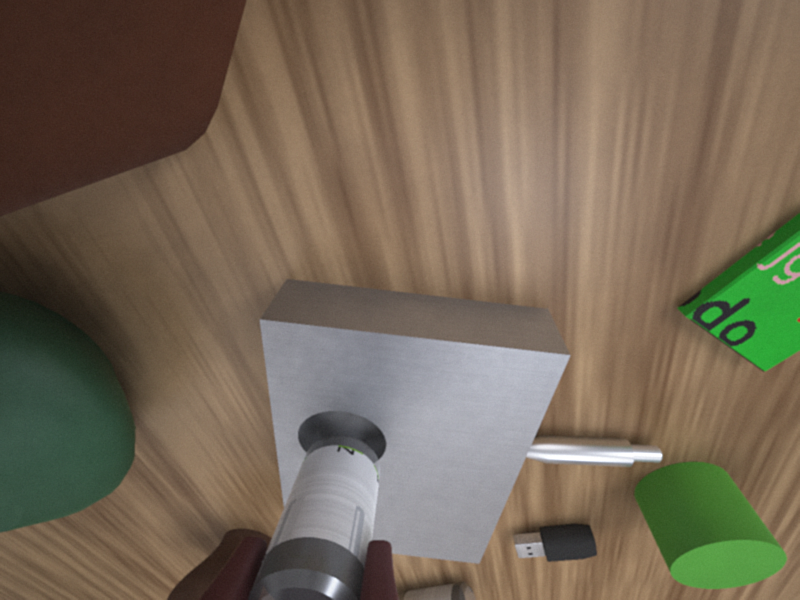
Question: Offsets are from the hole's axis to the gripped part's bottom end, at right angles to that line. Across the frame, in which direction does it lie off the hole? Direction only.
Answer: right
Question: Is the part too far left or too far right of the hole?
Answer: right
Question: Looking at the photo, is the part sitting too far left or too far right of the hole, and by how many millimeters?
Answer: Too far right, 1.7 mm
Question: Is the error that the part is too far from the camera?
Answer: Yes
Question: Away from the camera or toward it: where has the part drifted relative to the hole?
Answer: Away from it
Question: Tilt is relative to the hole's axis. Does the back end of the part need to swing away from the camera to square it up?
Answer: Yes
